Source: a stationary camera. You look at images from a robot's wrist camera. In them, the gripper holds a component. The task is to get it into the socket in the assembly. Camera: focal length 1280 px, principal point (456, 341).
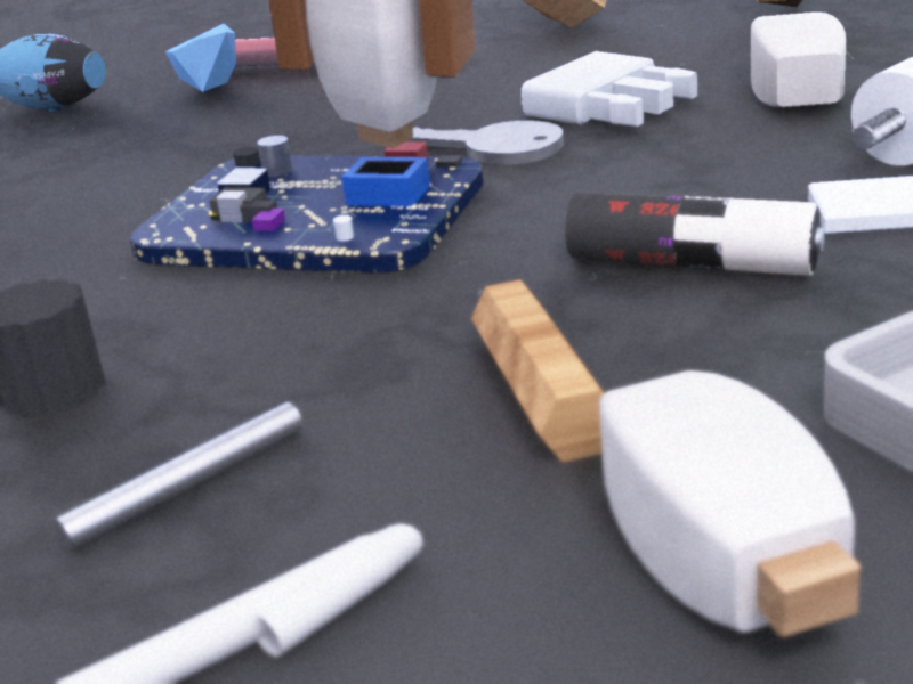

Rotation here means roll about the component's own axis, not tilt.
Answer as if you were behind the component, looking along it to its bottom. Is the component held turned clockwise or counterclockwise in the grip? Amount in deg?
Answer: clockwise, 21.0°
